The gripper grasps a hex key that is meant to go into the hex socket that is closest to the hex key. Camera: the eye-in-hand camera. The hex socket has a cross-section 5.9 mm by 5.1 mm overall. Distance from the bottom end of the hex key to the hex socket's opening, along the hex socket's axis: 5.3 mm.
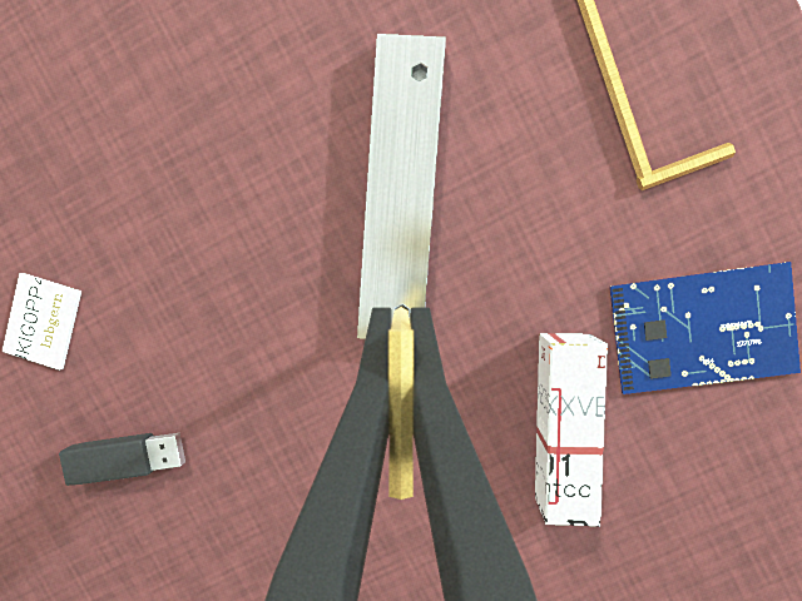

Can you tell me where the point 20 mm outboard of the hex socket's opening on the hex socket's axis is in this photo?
(397, 320)
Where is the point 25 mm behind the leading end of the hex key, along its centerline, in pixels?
(401, 320)
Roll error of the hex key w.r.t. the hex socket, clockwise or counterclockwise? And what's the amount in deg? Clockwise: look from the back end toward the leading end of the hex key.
counterclockwise, 4 degrees
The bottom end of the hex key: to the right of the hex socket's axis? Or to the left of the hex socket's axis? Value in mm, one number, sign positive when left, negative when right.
0.0
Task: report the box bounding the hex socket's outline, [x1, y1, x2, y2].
[394, 305, 409, 320]
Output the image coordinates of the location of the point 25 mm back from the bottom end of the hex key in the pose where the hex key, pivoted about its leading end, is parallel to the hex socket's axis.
(395, 324)
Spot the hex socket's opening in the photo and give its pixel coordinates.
(401, 312)
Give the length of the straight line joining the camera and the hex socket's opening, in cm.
19.9 cm
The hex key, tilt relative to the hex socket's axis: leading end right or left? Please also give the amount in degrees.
left, 4 degrees
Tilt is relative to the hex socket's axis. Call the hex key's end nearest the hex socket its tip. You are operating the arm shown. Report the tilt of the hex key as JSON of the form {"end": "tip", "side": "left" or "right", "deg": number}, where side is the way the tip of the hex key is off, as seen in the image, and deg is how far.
{"end": "tip", "side": "left", "deg": 4}
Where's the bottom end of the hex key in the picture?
(401, 314)
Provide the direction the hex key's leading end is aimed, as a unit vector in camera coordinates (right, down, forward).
[0.00, -0.04, 1.00]
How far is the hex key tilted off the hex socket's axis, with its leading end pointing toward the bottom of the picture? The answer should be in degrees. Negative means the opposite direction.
3
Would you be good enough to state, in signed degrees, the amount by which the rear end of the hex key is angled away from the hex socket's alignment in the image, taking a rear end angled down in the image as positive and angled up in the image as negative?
-3°
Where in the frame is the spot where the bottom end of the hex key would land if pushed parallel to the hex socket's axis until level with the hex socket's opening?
(402, 312)
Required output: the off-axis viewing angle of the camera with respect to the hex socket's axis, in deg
8 degrees
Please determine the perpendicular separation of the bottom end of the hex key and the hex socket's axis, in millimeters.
0.0 mm
